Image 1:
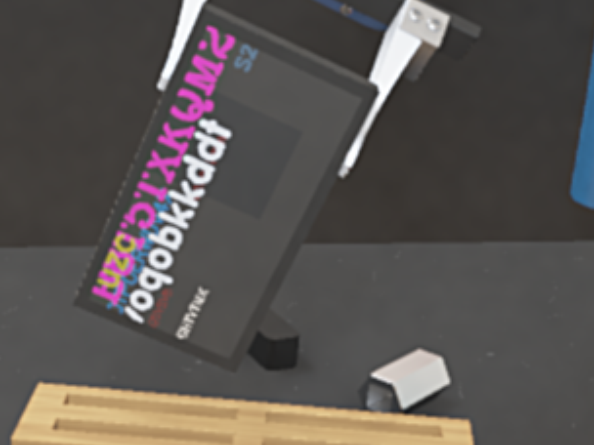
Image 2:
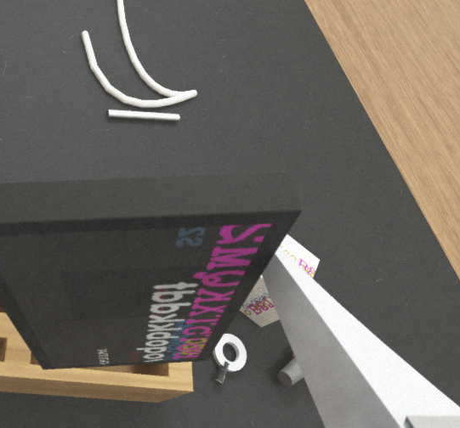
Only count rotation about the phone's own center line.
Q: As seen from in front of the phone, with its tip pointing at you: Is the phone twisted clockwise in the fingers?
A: yes
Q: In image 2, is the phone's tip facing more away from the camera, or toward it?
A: away
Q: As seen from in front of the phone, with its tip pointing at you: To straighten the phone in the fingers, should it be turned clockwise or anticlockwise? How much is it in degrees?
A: 3° anticlockwise
